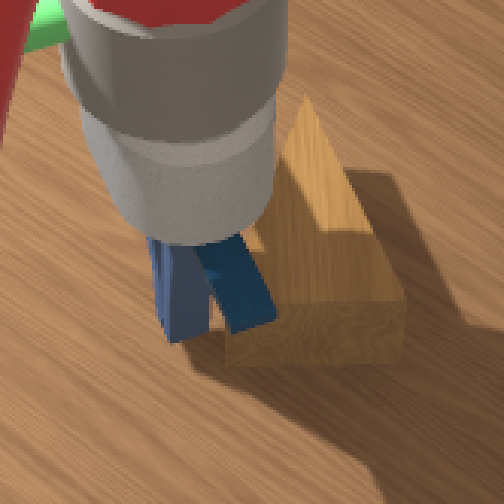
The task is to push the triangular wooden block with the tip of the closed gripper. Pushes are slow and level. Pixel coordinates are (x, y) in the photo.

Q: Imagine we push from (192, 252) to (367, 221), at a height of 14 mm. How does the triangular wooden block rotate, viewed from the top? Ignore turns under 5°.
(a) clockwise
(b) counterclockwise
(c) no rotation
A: a
